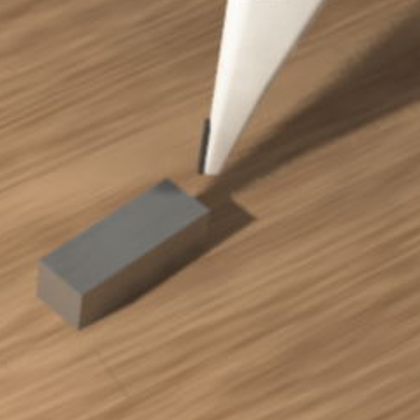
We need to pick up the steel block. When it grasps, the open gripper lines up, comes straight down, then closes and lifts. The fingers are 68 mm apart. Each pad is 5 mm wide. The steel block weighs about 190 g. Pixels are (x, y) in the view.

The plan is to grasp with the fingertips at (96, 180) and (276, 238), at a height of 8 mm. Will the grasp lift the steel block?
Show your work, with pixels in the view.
Way in: clear.
The fingers overlap it by 11 mm from their tips.
They only catch its edge, so the first finger pushes it aside.
Answer: No
